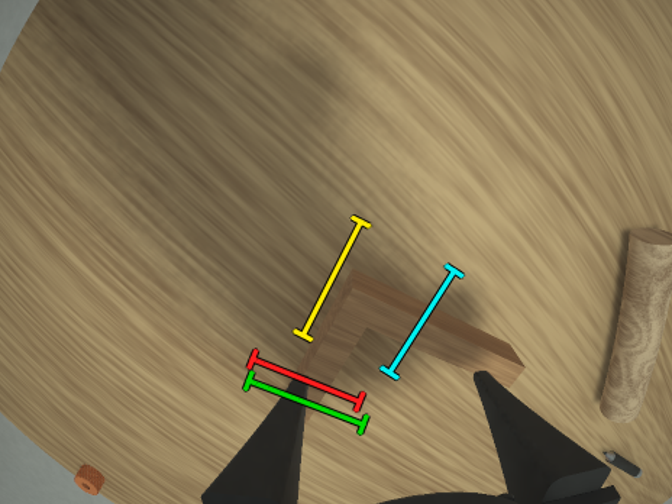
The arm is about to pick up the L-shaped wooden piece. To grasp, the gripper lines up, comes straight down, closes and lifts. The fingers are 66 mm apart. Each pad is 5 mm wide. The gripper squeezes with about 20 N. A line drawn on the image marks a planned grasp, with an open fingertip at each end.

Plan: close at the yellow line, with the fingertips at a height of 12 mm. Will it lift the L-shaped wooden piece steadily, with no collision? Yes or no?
No
